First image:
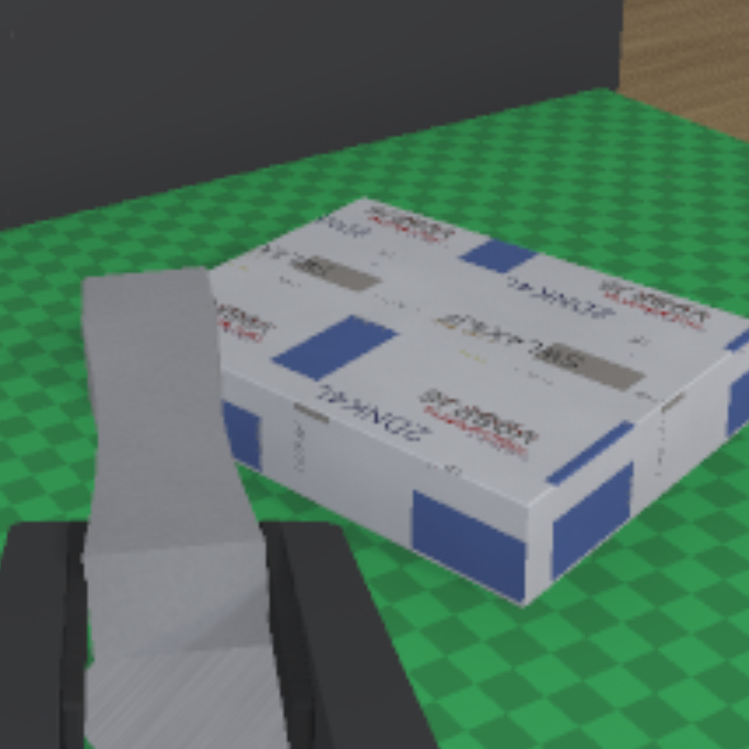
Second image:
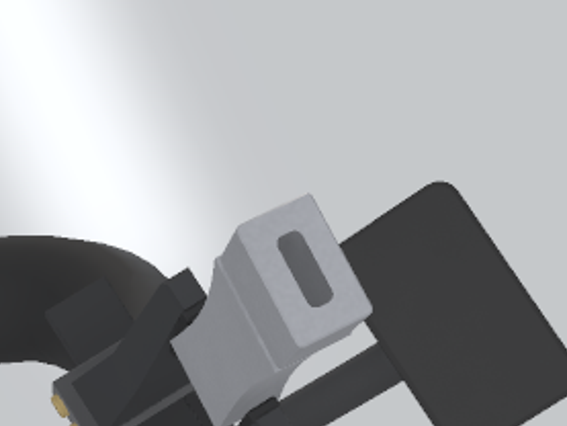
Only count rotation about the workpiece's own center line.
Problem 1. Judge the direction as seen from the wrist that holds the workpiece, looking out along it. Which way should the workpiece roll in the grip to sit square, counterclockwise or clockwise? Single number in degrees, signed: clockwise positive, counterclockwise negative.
5.2

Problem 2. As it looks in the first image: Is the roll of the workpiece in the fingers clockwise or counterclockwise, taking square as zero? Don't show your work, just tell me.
Counterclockwise

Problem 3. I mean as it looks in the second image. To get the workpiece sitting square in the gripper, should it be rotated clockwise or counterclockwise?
Counterclockwise
